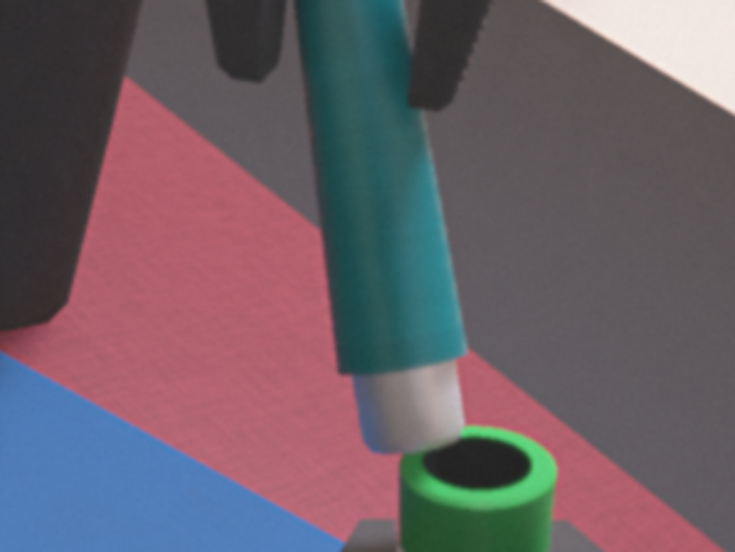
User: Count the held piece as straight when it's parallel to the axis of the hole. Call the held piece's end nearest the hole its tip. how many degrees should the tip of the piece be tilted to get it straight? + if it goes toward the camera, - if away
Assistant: -18°
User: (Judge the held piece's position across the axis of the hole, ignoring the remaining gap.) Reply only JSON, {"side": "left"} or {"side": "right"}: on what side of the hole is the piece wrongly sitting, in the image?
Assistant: {"side": "left"}
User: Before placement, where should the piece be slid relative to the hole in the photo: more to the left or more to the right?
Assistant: It should be slid more to the right.
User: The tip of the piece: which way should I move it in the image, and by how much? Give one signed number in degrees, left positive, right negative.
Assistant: 10°
